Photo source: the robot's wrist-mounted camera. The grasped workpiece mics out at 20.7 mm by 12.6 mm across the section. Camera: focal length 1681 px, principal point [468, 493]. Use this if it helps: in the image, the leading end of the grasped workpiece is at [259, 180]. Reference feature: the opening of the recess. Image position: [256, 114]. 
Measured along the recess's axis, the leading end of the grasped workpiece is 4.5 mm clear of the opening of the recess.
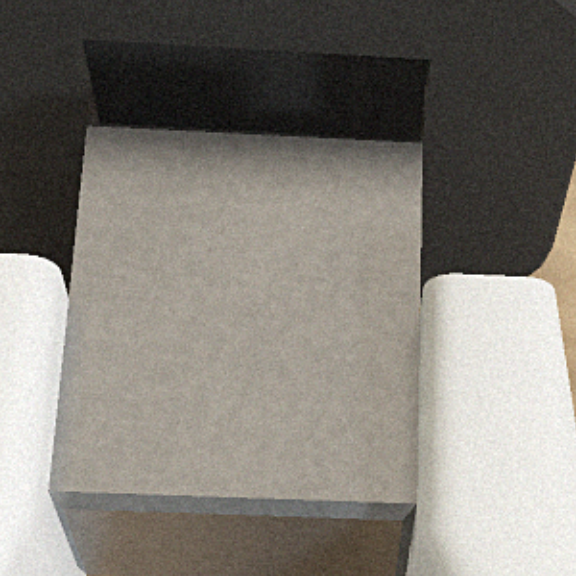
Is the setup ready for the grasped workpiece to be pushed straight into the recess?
No. Shift the grasped workpiece 0.07 cm toward the viewer. Then slide it straight in.
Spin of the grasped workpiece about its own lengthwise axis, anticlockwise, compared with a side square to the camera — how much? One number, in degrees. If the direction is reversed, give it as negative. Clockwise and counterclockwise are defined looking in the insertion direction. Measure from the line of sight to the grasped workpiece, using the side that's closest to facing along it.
4
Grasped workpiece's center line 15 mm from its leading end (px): [247, 385]
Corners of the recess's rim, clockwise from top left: [70, 38], [431, 59], [418, 180], [98, 163]
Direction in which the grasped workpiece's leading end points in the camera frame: [0.00, -0.93, 0.38]
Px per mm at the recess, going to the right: 15.3
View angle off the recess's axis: 56°
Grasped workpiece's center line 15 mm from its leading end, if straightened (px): [246, 387]
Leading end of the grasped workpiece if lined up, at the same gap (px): [252, 173]
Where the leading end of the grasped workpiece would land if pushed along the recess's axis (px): [263, 121]
